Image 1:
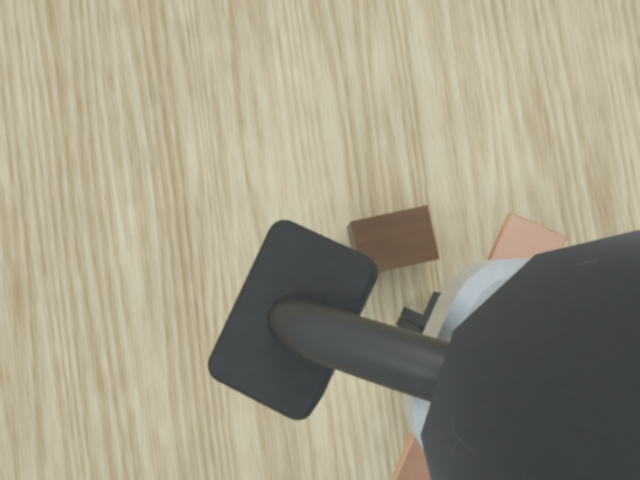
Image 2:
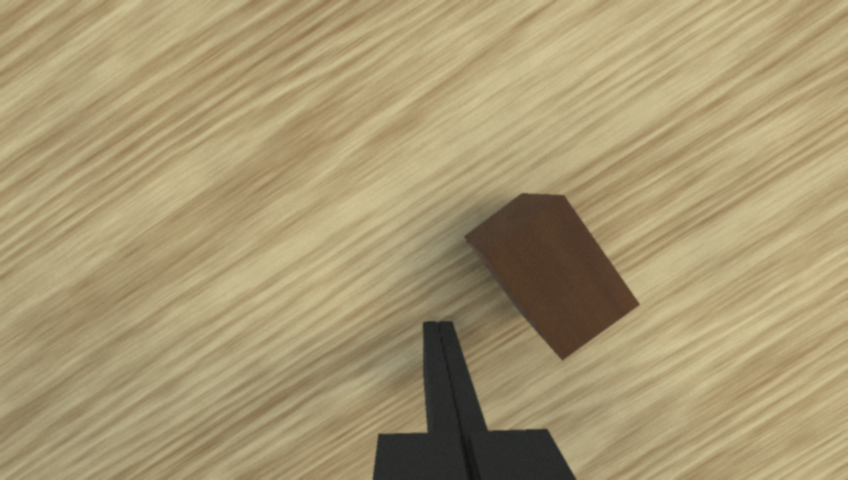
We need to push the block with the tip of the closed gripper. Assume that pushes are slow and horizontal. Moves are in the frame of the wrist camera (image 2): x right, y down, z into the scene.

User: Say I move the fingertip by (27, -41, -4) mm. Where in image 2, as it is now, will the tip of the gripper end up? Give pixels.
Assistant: (512, 240)

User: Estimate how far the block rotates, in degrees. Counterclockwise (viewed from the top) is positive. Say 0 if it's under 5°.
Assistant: -37

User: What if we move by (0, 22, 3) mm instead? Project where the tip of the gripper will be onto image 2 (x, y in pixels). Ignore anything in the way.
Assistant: (437, 404)

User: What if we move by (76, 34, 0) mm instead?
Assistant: (640, 441)
